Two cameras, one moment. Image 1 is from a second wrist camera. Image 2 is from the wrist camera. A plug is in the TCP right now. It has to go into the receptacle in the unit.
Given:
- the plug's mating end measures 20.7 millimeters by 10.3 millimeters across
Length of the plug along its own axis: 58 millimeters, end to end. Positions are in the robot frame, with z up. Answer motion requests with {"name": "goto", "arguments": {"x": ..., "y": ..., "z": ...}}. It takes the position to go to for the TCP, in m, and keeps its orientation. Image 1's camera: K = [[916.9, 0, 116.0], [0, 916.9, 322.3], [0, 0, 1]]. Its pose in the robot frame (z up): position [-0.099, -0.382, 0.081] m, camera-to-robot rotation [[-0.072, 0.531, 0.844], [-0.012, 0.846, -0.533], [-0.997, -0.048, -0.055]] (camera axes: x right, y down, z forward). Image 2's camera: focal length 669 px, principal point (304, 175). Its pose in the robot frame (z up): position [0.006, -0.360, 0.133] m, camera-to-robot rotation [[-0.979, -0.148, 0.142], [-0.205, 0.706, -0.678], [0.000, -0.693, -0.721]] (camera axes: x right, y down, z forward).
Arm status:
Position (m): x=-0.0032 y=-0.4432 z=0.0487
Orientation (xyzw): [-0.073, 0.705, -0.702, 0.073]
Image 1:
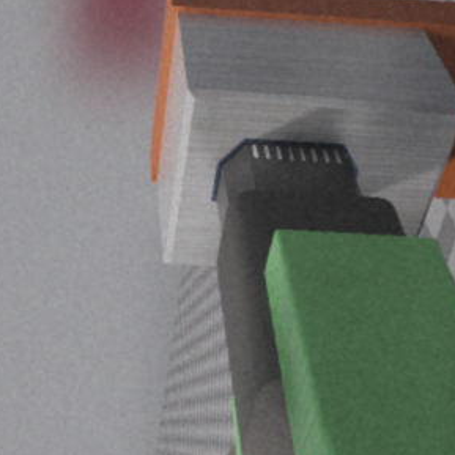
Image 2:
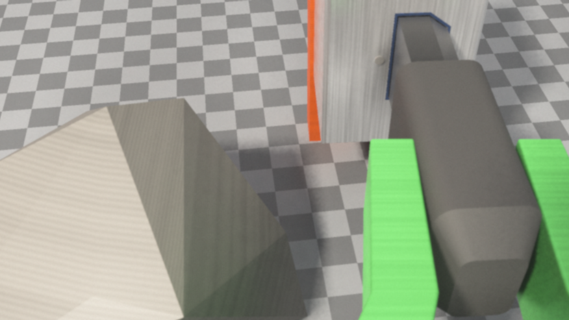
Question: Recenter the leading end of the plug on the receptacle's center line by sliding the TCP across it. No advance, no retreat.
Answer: {"name": "goto", "arguments": {"x": -0.0032, "y": -0.4432, "z": 0.0487}}
